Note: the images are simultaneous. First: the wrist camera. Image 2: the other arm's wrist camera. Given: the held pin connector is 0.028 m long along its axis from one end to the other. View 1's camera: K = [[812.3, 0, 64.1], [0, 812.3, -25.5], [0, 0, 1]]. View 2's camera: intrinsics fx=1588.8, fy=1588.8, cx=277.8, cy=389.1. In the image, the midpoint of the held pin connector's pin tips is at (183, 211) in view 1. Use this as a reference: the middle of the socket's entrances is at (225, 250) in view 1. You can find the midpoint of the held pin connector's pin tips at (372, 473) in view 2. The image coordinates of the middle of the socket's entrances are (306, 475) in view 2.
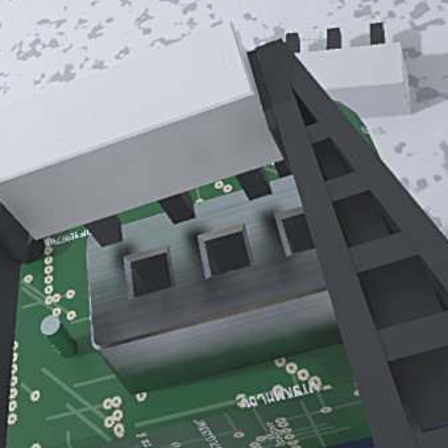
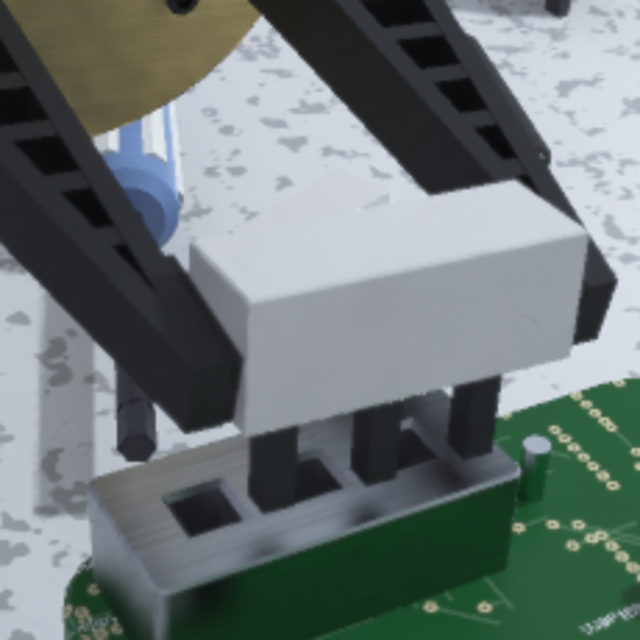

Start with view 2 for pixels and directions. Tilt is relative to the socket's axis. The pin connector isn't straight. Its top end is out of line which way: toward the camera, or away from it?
away

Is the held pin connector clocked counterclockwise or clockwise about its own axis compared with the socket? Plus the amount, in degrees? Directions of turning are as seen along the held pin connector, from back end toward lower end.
1° clockwise

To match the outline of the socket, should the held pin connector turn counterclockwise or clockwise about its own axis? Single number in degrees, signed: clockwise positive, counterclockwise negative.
-1

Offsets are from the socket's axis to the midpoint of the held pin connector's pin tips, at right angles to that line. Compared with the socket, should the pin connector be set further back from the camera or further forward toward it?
Further back

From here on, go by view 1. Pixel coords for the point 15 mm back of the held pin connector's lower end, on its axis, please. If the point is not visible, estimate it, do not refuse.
(146, 156)

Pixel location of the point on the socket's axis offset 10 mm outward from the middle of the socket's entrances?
(205, 210)

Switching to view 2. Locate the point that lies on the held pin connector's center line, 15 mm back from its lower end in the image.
(383, 351)

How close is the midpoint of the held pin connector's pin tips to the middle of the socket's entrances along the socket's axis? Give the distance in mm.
3.3 mm

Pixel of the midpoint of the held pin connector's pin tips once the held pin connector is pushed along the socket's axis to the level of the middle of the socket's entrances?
(371, 497)

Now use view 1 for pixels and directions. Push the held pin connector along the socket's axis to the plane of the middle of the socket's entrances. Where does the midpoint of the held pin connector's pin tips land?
(189, 223)

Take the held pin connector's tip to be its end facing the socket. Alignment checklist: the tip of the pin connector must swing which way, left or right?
left

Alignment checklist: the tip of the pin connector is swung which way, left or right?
right
